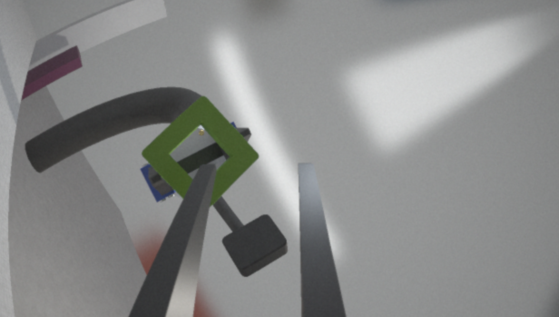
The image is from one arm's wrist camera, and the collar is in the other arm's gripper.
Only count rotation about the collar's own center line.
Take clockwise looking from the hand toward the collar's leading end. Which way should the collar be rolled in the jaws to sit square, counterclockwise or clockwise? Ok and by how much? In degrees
Counterclockwise, 17 degrees
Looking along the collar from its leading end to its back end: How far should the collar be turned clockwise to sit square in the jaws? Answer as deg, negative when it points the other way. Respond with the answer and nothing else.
17
